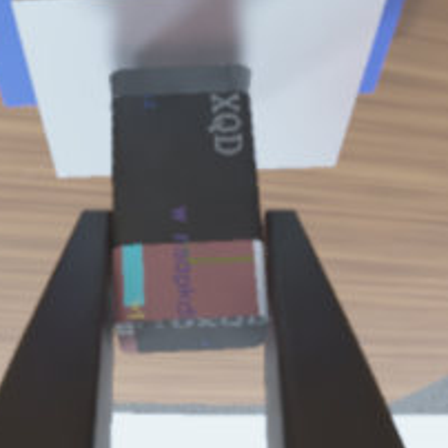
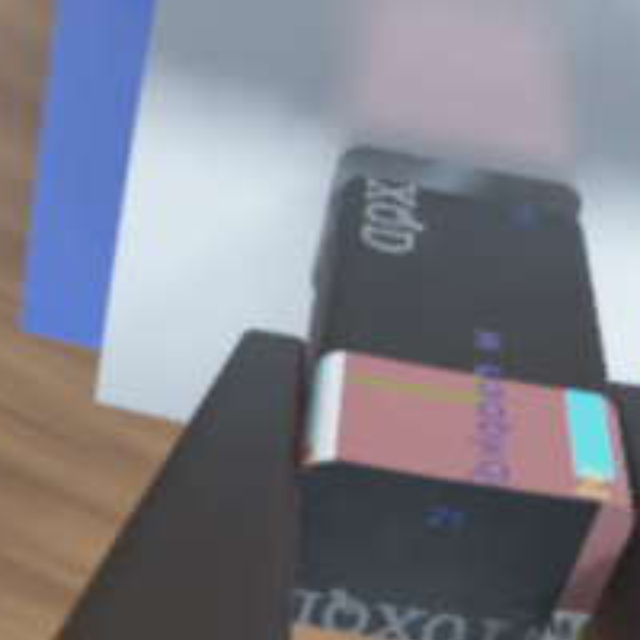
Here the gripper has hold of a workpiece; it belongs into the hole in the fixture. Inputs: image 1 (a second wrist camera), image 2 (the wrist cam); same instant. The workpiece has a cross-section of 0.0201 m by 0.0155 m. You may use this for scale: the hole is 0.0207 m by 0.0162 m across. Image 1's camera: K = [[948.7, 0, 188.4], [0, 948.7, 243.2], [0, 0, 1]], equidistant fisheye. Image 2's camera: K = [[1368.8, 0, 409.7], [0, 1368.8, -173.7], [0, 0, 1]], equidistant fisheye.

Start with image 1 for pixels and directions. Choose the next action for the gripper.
It's lined up and straight, so push it straight in.
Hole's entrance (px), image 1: (180, 95)
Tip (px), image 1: (180, 120)
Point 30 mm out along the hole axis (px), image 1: (190, 284)
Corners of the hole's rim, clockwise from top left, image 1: (107, 69), (252, 63), (246, 119), (114, 124)
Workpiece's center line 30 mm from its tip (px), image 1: (191, 314)
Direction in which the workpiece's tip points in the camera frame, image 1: [-0.05, -0.93, 0.37]
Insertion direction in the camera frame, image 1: [-0.05, -0.93, 0.38]
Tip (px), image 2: (445, 274)
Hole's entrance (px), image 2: (444, 245)
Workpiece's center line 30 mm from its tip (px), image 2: (446, 535)
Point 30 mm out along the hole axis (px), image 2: (445, 490)
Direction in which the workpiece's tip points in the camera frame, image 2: [0.02, -0.27, 0.96]
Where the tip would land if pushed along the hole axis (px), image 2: (445, 245)
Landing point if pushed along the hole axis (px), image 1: (179, 95)
